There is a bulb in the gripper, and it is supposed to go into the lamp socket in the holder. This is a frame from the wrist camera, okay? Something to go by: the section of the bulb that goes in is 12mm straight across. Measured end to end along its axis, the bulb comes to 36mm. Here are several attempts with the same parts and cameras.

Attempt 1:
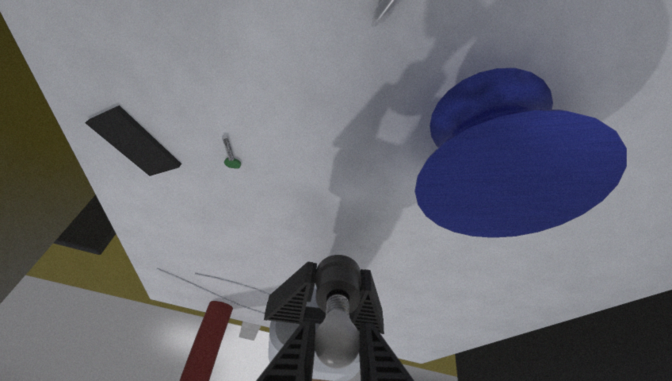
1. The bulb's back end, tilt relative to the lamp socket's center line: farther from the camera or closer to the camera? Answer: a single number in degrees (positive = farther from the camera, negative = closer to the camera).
0

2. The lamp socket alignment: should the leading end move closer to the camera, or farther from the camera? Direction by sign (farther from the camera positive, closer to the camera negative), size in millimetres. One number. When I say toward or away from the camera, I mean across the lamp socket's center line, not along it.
0.0

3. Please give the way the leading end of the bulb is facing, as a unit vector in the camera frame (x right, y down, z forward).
[0.02, -0.34, 0.94]

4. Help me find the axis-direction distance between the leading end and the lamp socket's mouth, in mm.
3.3

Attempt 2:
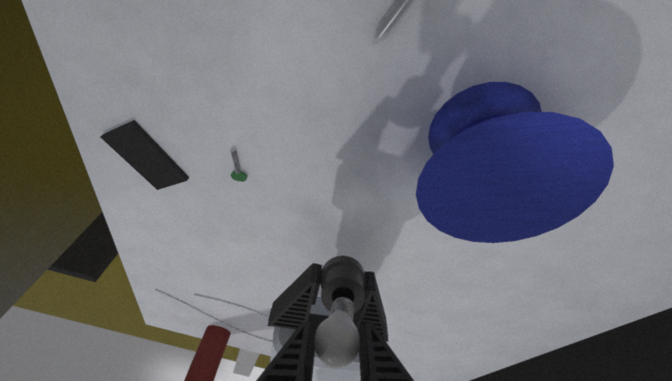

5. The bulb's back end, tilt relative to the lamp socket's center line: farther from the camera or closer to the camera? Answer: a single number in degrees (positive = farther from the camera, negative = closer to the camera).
0

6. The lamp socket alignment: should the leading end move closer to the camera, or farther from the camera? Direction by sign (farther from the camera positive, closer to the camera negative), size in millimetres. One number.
-1.8

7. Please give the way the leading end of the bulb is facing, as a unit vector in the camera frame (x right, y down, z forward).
[0.13, -0.25, 0.96]

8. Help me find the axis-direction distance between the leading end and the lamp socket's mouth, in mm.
5.9

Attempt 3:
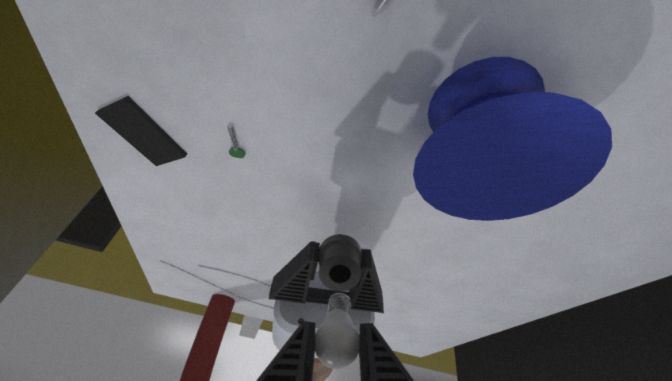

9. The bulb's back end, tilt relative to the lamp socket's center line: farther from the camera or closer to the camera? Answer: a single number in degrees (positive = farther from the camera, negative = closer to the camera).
4

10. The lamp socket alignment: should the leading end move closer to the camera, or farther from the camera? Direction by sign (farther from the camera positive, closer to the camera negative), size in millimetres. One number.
-5.7

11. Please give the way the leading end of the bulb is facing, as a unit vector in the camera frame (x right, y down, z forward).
[0.06, -0.40, 0.91]

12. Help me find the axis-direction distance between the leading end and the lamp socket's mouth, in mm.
15.5
